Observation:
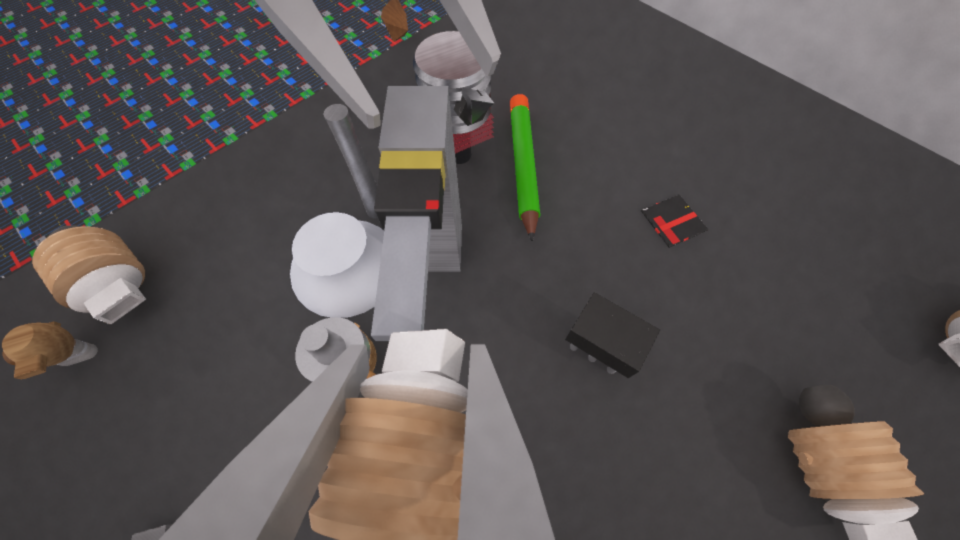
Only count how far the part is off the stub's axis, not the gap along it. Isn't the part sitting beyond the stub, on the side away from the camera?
No
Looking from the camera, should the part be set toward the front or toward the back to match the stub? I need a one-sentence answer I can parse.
It should be set toward the back.
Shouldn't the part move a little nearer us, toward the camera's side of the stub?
No
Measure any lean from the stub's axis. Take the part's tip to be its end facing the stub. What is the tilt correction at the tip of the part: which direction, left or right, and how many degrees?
Left, 8°
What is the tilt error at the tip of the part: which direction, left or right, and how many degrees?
Right, 8°
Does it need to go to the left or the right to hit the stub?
left
